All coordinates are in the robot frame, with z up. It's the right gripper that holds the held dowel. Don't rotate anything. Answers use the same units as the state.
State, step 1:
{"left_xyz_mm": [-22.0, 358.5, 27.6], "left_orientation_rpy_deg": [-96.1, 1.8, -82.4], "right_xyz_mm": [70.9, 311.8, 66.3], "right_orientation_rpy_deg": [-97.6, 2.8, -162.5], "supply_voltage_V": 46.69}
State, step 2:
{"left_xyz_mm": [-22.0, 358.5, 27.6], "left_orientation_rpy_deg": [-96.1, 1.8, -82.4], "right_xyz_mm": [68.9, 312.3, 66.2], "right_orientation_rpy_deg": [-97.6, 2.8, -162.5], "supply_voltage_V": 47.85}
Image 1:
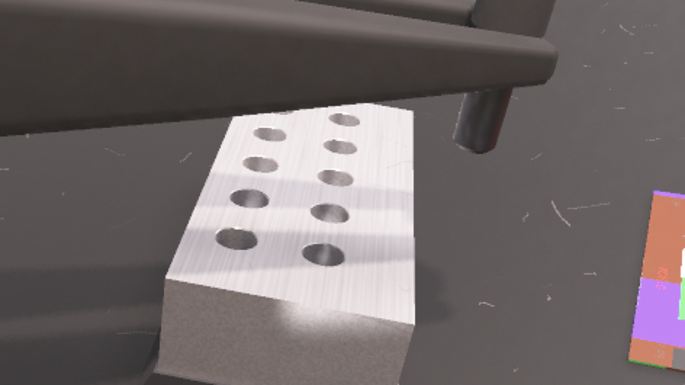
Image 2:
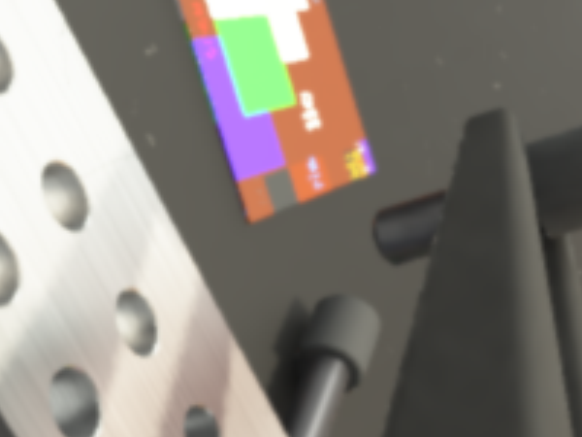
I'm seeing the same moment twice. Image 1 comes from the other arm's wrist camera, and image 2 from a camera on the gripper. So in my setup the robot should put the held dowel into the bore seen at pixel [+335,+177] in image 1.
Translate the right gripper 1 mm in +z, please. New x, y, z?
[68.9, 312.3, 67.2]
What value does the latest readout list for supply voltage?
47.85 V
